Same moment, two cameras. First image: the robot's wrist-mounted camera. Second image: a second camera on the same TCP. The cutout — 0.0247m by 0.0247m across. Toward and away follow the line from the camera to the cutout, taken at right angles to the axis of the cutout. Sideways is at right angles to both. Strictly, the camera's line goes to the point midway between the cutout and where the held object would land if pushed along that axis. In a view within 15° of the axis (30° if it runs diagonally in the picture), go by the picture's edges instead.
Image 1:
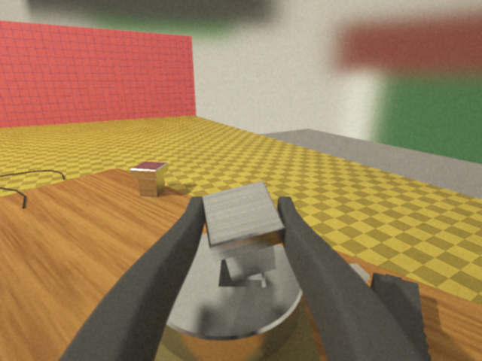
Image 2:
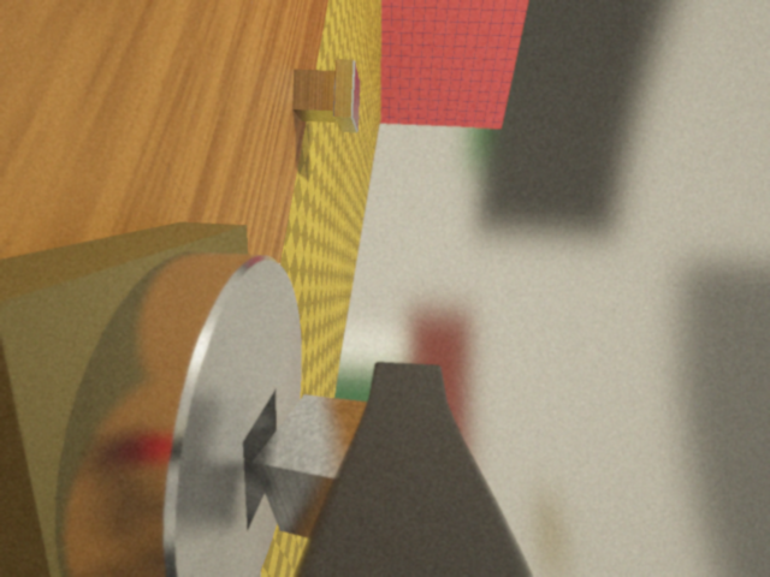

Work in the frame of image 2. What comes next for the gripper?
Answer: Tilt the grasped insert's back end 5° up in the image and 20° away from the camera, pivoting on its tip. Roll it 12° clockwise, as seen from its back end. Move the grasped insert 0.7 mm up in the image and 5.3 mm toward the camera. Then guide it straight in.
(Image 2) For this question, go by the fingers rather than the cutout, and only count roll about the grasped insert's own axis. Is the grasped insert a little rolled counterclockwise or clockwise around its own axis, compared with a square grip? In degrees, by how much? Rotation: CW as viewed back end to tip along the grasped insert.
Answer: counterclockwise, 13°
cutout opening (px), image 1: [241, 270]
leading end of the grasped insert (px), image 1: [248, 256]
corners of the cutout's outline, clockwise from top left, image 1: [221, 257], [262, 257], [265, 286], [218, 286]
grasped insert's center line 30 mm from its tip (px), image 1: [241, 221]
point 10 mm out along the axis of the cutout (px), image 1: [242, 255]
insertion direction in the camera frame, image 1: [0.00, 0.94, 0.35]
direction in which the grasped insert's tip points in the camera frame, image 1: [0.14, 0.76, 0.63]
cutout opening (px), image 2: [262, 454]
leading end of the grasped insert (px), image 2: [292, 459]
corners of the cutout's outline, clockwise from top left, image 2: [275, 388], [277, 464], [247, 532], [242, 442]
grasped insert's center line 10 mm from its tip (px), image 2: [325, 465]
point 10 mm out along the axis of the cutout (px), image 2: [301, 457]
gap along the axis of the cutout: 6.8 mm
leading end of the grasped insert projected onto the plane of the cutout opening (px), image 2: [267, 458]
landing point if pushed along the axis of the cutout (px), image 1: [248, 266]
